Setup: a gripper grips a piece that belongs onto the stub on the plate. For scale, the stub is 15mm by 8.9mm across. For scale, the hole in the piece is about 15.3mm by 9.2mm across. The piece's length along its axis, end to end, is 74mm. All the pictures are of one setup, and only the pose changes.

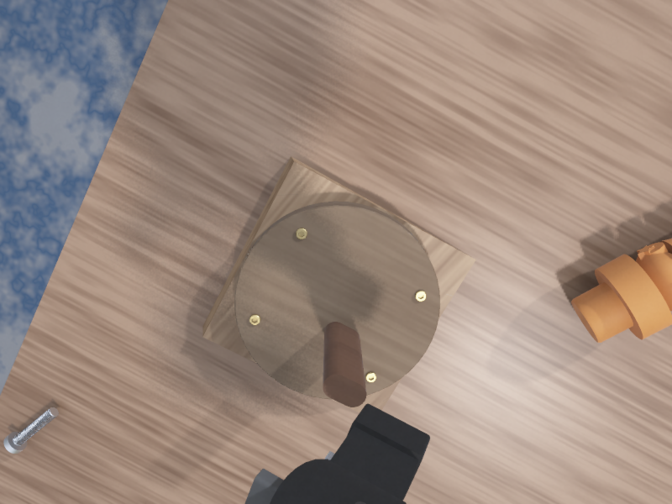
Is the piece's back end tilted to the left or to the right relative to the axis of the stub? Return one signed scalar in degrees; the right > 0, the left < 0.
-18

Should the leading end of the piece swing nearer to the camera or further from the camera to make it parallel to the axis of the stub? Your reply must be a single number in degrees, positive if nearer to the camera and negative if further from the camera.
10

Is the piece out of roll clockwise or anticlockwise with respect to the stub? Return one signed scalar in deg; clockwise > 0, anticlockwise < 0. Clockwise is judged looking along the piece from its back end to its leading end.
-8

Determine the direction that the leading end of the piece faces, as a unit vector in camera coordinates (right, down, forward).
[0.31, -0.13, 0.94]

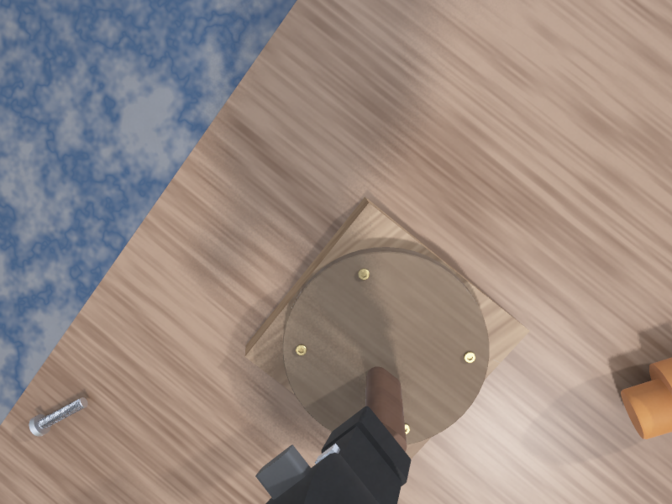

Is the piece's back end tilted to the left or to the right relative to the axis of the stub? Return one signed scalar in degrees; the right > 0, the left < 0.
-8

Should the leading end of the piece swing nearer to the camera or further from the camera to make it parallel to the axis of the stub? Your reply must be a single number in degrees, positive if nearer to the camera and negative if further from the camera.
7

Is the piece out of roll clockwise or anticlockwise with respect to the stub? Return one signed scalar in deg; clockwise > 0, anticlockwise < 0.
11

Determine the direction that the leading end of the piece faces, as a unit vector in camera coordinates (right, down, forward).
[0.21, -0.08, 0.97]

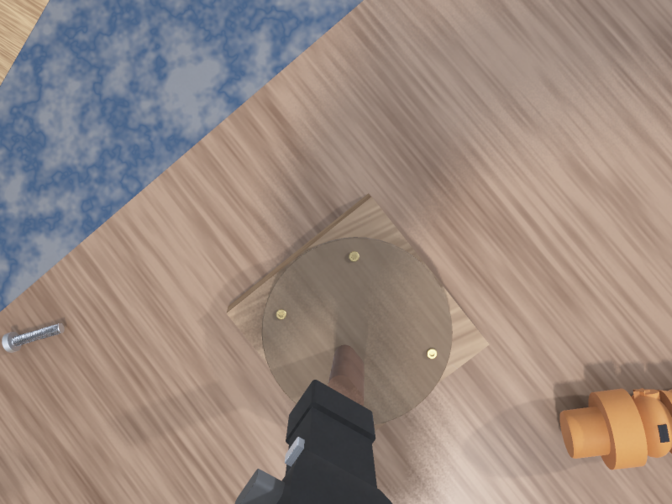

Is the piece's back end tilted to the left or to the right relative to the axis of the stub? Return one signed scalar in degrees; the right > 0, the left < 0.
5

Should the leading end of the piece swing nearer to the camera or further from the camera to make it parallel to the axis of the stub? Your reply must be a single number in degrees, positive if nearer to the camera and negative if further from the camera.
-10

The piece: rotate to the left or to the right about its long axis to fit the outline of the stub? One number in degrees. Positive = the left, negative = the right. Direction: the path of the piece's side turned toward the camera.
-19

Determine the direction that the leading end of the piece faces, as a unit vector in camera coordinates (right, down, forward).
[-0.01, -0.26, 0.97]

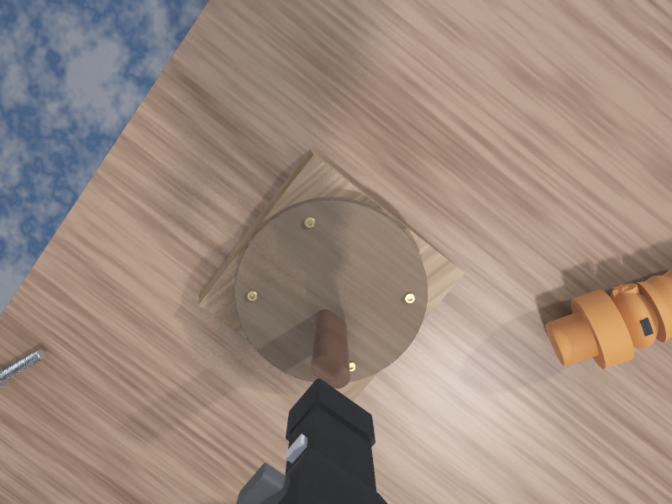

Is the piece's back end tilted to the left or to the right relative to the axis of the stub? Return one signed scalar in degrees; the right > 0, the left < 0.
0

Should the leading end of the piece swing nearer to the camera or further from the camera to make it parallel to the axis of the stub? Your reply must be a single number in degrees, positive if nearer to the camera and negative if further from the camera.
0

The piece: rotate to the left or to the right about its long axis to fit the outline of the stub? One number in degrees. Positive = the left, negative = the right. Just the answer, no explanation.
0

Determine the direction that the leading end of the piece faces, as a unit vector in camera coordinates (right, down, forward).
[-0.01, -0.26, 0.97]

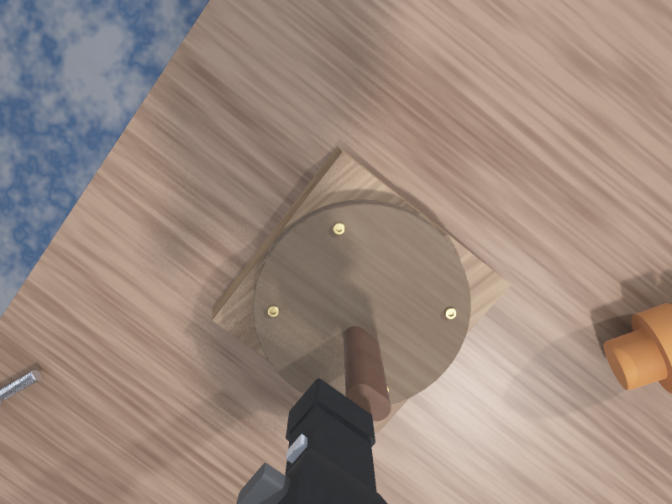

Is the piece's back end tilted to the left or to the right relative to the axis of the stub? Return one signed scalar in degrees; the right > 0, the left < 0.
0

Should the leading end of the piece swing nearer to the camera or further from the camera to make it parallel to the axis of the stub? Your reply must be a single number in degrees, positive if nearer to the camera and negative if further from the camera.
0

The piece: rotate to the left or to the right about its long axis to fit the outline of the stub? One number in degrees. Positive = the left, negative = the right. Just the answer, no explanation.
0

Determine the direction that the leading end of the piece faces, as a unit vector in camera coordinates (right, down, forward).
[-0.01, -0.26, 0.97]

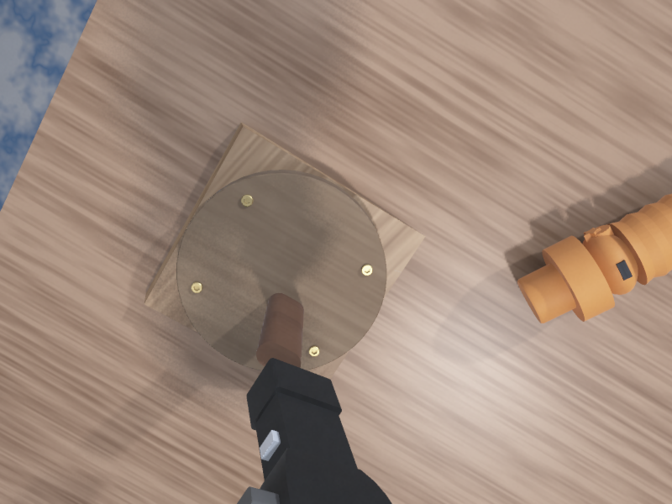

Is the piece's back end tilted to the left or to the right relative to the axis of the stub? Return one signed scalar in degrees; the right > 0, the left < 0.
13

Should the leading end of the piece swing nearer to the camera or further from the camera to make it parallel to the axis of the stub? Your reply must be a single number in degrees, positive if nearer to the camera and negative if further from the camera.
-8

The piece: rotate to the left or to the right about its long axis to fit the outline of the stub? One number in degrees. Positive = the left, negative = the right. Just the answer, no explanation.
0

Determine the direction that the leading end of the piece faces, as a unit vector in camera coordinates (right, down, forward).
[-0.23, -0.42, 0.88]

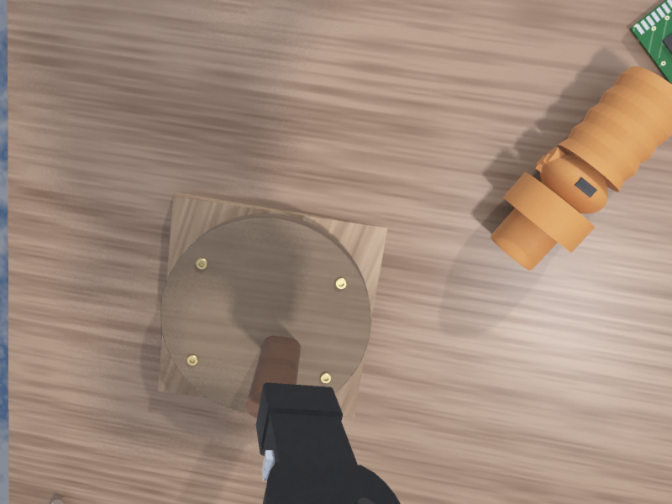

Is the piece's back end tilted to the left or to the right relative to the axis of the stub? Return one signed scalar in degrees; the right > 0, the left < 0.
12

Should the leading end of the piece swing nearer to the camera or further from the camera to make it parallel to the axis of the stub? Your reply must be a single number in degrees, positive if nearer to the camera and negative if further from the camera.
-1

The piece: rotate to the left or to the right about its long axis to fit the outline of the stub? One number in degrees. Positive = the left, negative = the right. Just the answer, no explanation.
3

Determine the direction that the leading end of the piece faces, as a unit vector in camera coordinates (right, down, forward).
[-0.21, -0.31, 0.93]

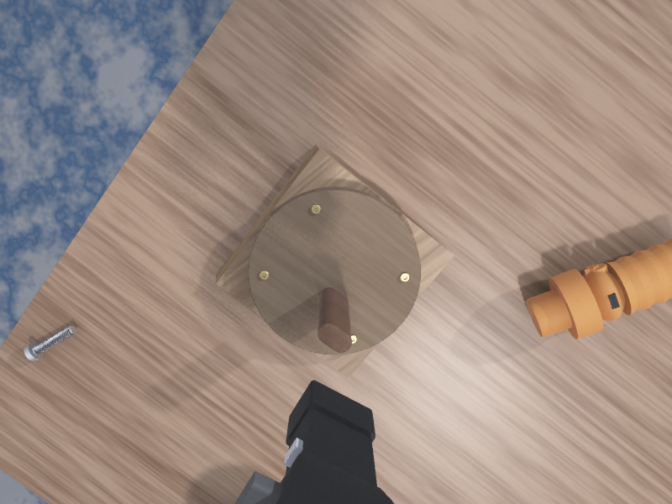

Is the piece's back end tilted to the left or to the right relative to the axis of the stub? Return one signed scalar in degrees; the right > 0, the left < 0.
0

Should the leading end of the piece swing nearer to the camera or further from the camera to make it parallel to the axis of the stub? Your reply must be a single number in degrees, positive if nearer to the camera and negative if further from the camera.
0

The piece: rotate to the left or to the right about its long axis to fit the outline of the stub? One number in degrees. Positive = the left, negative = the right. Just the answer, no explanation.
-8

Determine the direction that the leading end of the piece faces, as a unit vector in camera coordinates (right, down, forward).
[-0.01, -0.26, 0.97]
